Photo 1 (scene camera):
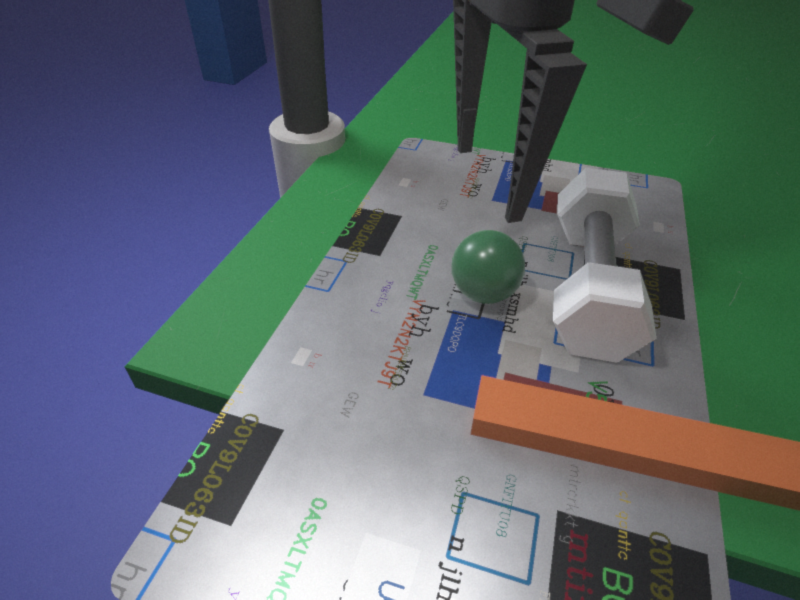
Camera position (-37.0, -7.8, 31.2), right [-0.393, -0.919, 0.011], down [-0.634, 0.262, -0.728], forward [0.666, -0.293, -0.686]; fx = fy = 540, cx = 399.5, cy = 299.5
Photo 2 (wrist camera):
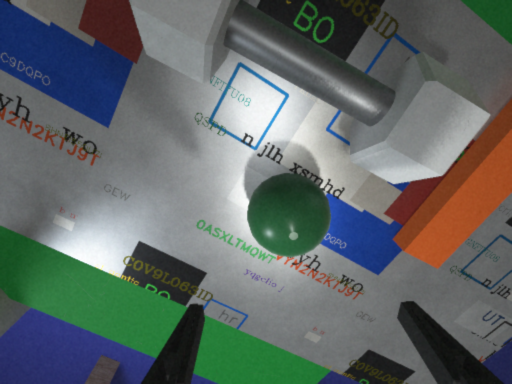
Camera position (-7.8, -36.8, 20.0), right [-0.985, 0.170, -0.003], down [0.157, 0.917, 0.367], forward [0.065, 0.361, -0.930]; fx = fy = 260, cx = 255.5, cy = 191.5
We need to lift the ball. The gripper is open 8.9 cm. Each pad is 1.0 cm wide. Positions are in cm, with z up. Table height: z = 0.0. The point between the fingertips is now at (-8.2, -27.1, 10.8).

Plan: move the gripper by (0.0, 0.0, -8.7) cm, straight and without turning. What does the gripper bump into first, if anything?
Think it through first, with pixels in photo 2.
Path of the gripper's tip: (301, 310) to (283, 221)
Height above the table: 10.8 cm to 2.2 cm
Nothing is in the way.
Answer: Nothing

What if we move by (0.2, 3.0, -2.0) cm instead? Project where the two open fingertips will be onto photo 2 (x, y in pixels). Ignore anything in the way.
(220, 323) and (376, 321)

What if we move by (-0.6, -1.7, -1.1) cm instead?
(212, 265) and (399, 262)
